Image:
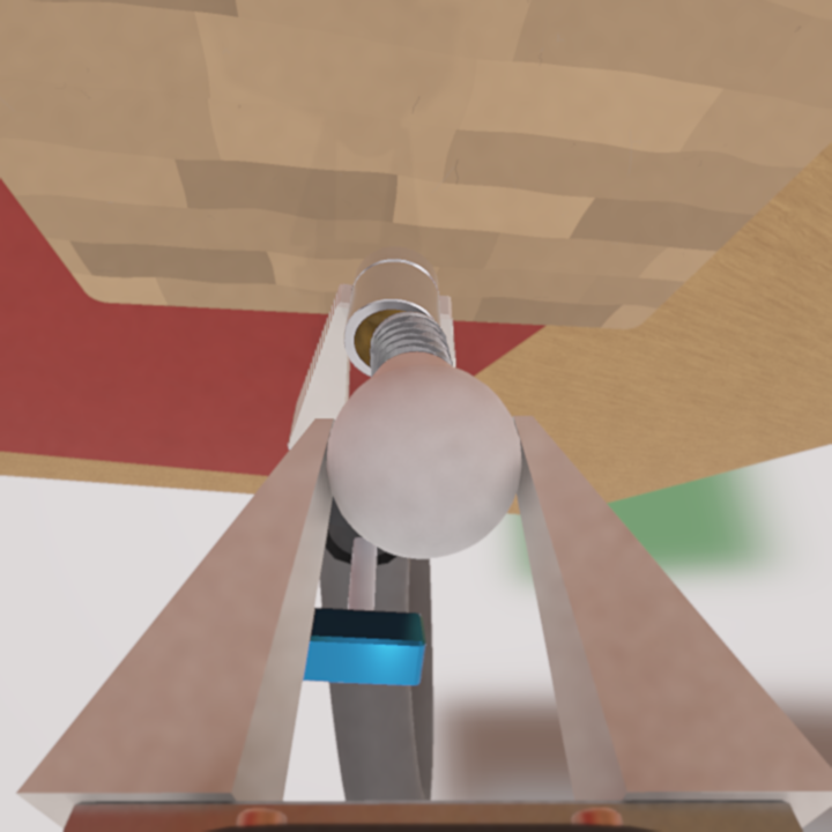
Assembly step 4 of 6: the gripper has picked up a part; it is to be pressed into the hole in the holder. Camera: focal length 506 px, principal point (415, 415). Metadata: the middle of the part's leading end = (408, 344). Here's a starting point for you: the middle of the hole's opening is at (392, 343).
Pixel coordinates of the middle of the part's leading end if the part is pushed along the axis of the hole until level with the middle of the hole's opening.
(408, 339)
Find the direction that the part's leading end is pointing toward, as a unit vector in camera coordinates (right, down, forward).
[-0.08, -0.63, 0.78]
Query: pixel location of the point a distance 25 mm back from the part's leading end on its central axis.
(414, 387)
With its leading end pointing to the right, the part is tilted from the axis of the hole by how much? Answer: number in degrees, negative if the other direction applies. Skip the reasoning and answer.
-4.5
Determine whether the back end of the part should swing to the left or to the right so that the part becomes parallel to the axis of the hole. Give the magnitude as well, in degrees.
left, 4.5°
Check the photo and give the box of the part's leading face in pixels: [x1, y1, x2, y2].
[373, 312, 443, 373]
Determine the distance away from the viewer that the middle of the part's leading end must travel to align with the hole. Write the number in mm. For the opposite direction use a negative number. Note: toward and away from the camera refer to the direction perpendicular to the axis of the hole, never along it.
1.8
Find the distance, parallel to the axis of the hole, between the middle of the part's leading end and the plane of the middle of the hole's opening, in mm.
2.7 mm
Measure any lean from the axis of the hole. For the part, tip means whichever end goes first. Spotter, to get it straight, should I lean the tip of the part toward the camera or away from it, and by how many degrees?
Toward the camera, 4.0°
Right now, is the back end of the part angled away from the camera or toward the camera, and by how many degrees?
Toward the camera, 4.0 degrees
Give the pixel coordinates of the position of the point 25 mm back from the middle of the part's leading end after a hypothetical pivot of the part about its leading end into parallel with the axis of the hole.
(407, 392)
